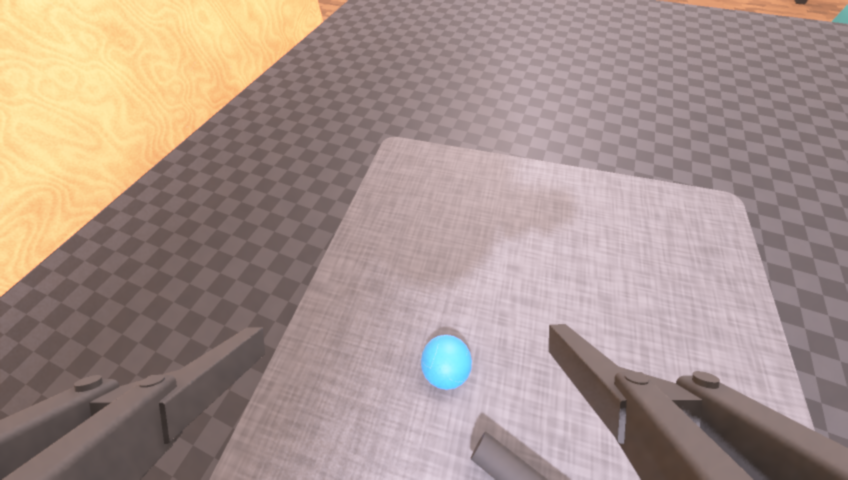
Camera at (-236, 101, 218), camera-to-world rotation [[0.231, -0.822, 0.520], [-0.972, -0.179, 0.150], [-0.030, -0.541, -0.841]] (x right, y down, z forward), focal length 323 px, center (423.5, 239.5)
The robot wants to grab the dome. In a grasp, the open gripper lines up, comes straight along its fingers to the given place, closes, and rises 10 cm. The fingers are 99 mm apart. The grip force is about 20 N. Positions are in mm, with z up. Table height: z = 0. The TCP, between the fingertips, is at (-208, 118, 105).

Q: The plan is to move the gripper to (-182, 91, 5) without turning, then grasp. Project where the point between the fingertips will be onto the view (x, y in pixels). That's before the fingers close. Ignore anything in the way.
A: (469, 353)

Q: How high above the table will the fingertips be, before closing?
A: 5 mm

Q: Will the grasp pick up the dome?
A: Yes.

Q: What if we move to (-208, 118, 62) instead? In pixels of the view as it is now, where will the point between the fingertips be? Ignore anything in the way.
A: (413, 366)

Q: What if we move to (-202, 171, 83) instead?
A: (296, 312)

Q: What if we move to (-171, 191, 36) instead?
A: (316, 284)

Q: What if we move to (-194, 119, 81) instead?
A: (416, 322)

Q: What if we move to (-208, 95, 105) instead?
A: (470, 355)

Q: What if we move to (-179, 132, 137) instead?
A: (377, 211)

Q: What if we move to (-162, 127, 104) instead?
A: (412, 230)

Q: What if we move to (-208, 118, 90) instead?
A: (408, 350)
